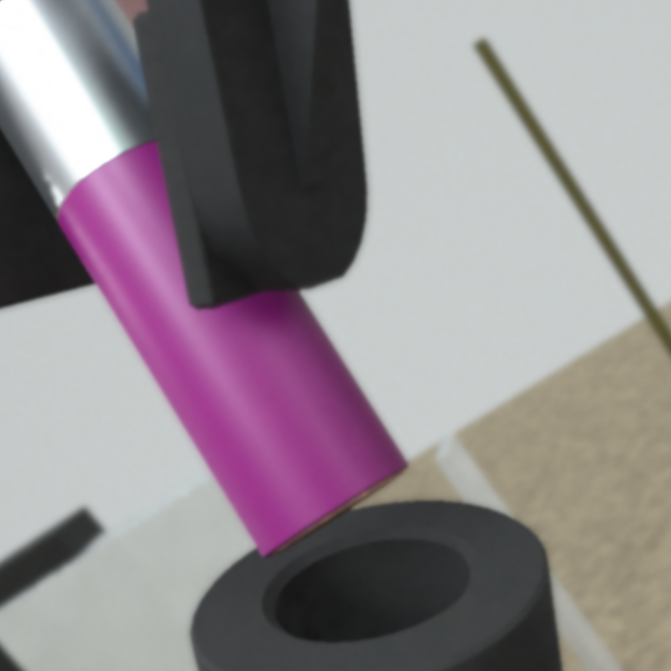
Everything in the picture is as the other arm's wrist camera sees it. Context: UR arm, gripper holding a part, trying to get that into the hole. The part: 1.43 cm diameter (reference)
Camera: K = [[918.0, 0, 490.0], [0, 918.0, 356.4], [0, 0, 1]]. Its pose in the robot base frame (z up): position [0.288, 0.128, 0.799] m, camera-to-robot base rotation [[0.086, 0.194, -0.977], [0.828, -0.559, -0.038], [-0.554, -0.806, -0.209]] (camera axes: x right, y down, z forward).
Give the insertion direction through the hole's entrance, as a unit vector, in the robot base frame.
[-0.08, -0.43, -0.90]
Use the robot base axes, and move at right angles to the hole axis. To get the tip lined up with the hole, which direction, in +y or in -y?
+y
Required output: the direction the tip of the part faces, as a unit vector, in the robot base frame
[0.29, -0.02, -0.96]
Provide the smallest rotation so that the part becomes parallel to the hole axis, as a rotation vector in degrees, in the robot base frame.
[-24, 20, -8]
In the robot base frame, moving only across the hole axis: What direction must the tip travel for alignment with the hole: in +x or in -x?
+x
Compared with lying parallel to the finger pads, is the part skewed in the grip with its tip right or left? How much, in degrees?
31° right
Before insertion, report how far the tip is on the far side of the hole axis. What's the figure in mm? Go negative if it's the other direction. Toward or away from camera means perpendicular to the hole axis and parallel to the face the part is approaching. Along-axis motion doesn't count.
1.1
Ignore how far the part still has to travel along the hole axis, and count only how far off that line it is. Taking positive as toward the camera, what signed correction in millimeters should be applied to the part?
+1.1 mm
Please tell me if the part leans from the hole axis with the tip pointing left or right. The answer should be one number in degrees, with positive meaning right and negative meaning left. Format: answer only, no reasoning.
20
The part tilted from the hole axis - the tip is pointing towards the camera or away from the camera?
towards
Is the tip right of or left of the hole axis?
left
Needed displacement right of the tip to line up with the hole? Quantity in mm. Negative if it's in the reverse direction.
1.5
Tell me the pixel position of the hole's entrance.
x=371, y=578
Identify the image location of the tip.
x=340, y=513
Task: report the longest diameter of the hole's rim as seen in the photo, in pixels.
201
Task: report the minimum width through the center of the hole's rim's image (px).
96
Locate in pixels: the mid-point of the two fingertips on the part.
x=144, y=293
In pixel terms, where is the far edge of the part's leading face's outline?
x=352, y=508
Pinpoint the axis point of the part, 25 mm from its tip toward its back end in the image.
x=187, y=268
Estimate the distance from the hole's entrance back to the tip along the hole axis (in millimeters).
5.9
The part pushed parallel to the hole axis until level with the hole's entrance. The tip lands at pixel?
x=352, y=575
